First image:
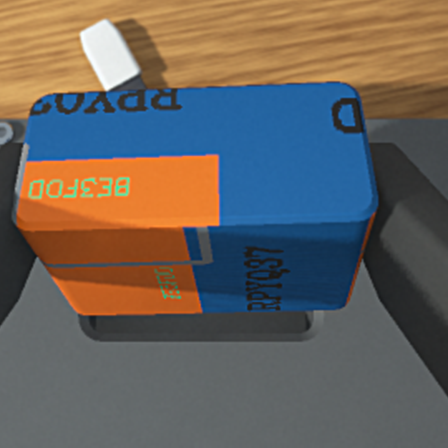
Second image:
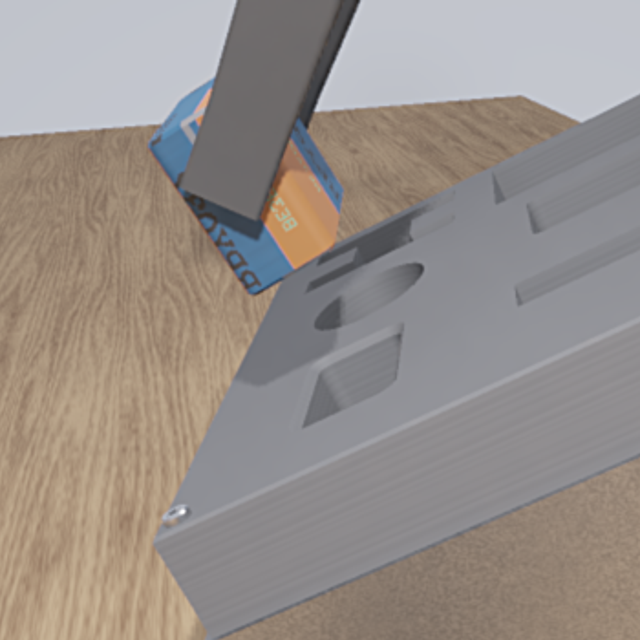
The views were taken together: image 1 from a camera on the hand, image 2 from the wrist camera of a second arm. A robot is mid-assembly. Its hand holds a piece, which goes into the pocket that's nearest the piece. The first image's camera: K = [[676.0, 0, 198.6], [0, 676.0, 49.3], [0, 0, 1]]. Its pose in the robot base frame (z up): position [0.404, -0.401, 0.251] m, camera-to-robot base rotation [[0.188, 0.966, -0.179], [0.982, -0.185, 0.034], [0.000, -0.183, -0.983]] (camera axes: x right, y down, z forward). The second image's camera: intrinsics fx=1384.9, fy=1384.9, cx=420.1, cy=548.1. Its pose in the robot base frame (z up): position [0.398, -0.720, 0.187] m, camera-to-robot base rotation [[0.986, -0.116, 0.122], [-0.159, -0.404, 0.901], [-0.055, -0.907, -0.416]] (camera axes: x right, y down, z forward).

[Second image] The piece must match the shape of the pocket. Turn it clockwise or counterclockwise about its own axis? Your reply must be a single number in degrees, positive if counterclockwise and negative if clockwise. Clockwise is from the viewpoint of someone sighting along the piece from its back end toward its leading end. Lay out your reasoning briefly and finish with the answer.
Across its leading end, its midline runs from [262, 265] to [338, 218]
Matched to the pocket, that would run from [262, 265] to [338, 218]
So it's rolled about 0°
Answer: 0
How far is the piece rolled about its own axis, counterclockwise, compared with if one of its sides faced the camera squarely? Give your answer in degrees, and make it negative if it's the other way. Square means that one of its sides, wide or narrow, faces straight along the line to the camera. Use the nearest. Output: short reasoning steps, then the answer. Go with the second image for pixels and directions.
Across its leading end, its midline runs from [262, 265] to [338, 218]
Square to the camera, that would run from [262, 267] to [338, 216]
So it's rolled about 12° clockwise
Answer: -12
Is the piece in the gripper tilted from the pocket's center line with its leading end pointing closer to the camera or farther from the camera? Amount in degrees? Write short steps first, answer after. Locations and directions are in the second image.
If it were straight, the piece would be seen about 82° from end-on
It's seen about 79° from end-on
Its back end leans 82 - 79 = 3° closer to the camera, so its leading end points farther from the camera
Answer: Farther, 3 deg
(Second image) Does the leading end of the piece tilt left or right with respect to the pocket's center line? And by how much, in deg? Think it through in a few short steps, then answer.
Leading end at [300, 242]
30 mm back along its center line: [225, 127]
If it were straight, that would be at [236, 119]
The difference has a component of 13.5 px left
At about 4.54 px/mm, that's 13.5 / 4.54 = 3.0 mm
Its back end leans asin(3.0 / 30) = 6° that way, so its leading end points right
Answer: Right, 6 deg
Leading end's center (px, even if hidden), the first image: [209, 252]
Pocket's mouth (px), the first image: [201, 277]
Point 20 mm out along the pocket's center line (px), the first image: [201, 251]
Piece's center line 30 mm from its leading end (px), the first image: [196, 175]
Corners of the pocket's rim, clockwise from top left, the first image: [94, 227], [307, 227], [316, 331], [85, 331]
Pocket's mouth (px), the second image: [349, 373]
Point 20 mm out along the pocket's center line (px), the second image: [309, 298]
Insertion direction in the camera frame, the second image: [0.44, 0.82, 0.36]
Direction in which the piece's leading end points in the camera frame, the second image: [0.52, 0.75, 0.41]
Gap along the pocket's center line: 32.3 mm
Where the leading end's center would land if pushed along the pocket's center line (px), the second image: [364, 364]
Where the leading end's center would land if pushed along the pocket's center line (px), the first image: [207, 295]
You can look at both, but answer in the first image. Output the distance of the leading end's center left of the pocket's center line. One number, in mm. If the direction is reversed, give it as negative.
-1.4
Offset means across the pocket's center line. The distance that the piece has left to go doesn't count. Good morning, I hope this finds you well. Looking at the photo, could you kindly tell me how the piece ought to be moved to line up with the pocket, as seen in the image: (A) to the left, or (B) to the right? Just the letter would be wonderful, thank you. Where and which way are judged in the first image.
A
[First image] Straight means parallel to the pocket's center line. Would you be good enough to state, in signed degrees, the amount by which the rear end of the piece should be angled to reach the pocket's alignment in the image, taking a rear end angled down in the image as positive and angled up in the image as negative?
+5°
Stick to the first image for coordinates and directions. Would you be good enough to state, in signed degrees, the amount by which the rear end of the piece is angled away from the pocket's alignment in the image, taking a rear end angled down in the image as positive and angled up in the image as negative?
-5°
